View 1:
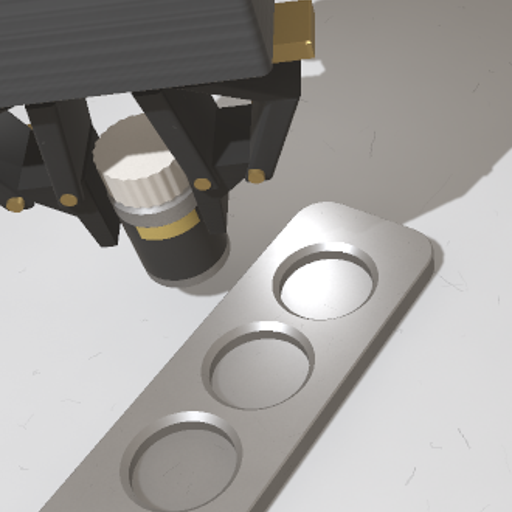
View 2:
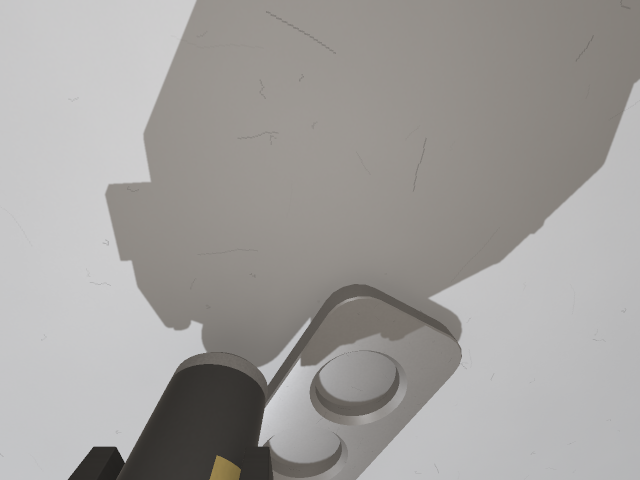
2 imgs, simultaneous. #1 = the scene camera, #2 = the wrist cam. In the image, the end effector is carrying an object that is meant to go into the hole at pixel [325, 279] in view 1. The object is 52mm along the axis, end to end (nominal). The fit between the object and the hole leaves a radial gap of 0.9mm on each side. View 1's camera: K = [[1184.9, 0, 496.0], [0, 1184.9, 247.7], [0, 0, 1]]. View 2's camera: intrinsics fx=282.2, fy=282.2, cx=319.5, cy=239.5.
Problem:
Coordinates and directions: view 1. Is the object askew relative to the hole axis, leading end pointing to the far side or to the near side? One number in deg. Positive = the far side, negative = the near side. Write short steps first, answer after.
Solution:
If it were straight, the object would be seen about 46° from end-on
It's seen about 42° from end-on
Its rear end leans 46 - 42 = 4° to the near side, so its leading end points to the far side
Answer: 4

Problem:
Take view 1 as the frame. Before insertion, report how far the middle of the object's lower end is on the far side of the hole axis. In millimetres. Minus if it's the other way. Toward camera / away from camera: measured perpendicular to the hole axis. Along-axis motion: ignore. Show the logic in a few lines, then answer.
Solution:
View 1: leading end at [189, 256], hole at [325, 279]
View 2: leading end at [223, 380], hole at [358, 390]
Let g be the gap along the axis, d the offset away from view 1's camera, and s the offset to the right in view 1
s ≈ -39.8 mm
In view 1 it looks 14.5 mm out along the axis: 0.68 g + 0.73 d + 0.06 s = 14.5
In view 2 it looks -10.9 mm out along the axis: 0.76 g - 0.65 d + 0.01 s = -10.9
Solving: g = 3.3 mm, d = 20.0 mm
Answer: 20.0
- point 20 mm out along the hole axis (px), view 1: [318, 235]
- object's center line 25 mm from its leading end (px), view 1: [166, 206]
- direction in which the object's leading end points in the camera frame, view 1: [0.07, 0.62, 0.78]
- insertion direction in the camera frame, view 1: [0.01, 0.69, 0.72]
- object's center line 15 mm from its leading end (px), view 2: [205, 431]
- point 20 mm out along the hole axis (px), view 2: [373, 451]
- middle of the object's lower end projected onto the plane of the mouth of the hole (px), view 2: [225, 371]
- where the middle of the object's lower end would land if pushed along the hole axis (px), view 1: [191, 263]
